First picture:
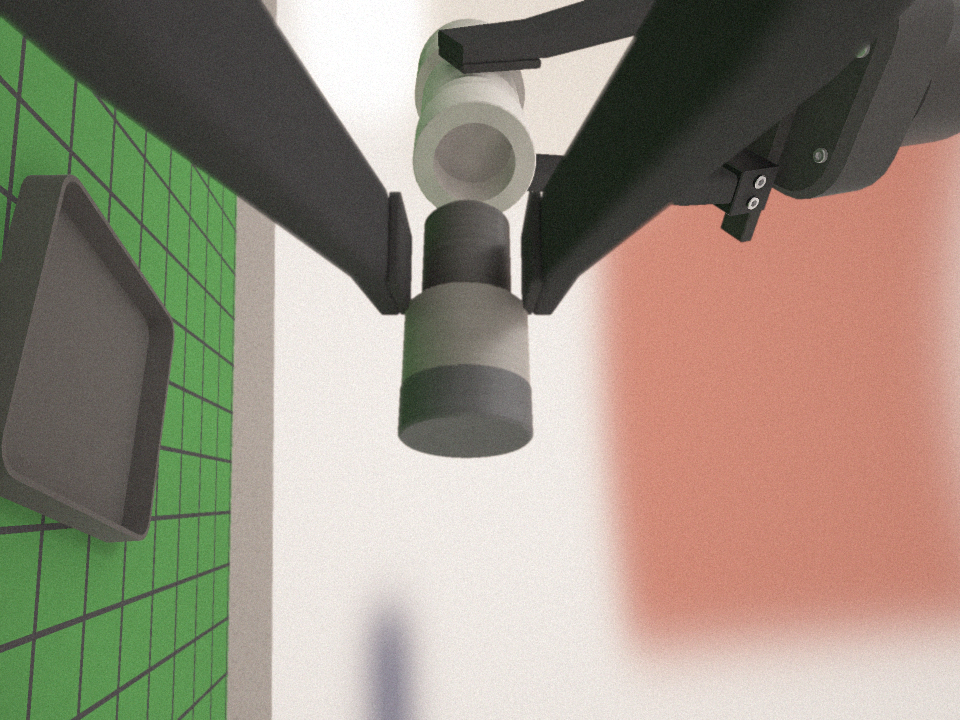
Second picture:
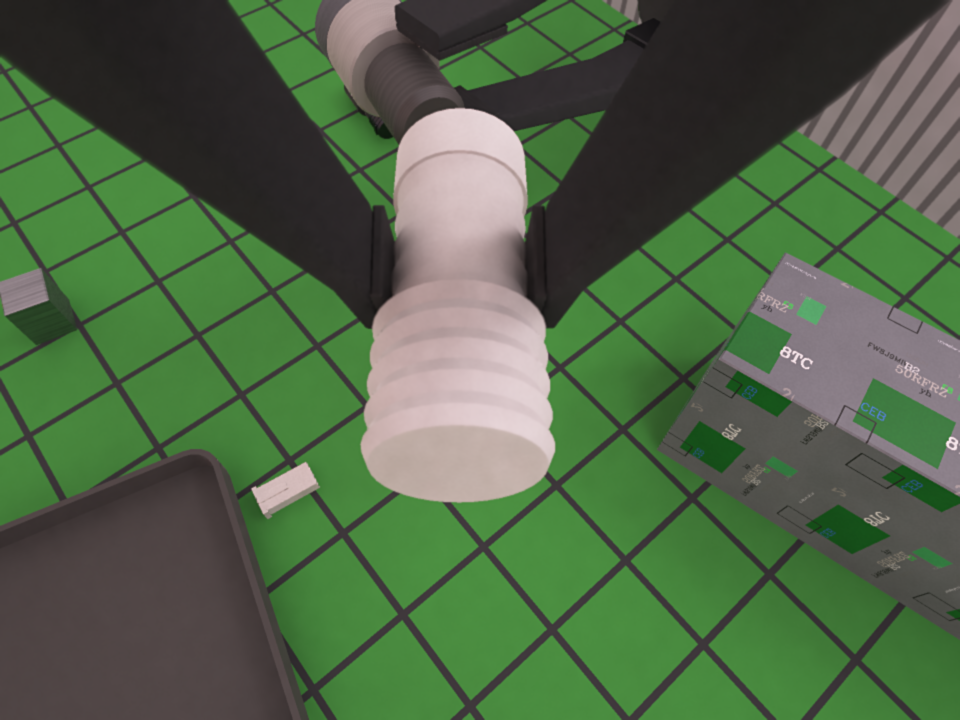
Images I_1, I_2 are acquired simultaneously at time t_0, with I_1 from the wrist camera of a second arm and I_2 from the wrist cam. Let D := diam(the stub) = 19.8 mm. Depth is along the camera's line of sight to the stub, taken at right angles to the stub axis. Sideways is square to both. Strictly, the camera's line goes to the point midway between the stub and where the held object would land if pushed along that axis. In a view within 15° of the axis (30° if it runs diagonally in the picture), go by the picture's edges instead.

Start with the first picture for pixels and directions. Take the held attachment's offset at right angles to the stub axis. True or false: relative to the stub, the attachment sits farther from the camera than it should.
True
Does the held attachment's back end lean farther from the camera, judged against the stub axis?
yes
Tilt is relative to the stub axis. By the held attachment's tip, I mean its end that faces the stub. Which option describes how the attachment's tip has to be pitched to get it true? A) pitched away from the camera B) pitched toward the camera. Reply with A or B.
A
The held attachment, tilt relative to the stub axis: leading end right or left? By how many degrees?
right, 1 degree
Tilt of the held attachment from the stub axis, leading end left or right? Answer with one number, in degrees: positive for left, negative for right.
-1
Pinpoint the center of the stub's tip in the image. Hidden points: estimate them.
[467, 221]
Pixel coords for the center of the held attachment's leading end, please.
[474, 164]
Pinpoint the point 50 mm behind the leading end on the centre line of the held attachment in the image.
[469, 98]
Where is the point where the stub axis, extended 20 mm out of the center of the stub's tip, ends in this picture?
[467, 154]
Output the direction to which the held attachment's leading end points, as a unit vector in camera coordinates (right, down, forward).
[0.03, 0.62, -0.78]
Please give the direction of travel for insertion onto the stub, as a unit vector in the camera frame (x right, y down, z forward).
[0.00, 0.90, -0.43]
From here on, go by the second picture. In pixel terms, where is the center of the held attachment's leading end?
[460, 162]
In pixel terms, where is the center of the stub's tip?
[432, 125]
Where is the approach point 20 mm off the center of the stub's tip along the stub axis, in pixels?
[467, 173]
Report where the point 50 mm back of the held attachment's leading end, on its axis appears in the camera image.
[459, 333]
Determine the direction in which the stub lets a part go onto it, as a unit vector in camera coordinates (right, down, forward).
[-0.44, -0.74, 0.50]
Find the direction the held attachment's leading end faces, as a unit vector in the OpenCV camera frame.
[-0.01, -0.83, 0.56]
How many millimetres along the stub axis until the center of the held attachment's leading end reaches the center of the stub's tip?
18 mm
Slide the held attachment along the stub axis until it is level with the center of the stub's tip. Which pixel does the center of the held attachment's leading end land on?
[430, 120]
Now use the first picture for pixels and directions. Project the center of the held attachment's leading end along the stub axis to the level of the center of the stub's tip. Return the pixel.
[474, 223]
